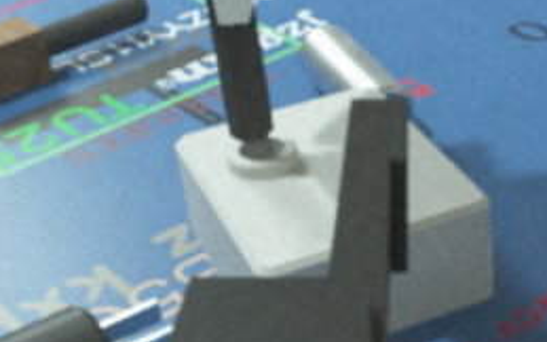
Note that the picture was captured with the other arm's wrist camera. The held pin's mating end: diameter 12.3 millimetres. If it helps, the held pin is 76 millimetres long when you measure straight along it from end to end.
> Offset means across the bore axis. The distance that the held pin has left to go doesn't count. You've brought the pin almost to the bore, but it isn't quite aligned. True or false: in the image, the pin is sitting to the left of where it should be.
True
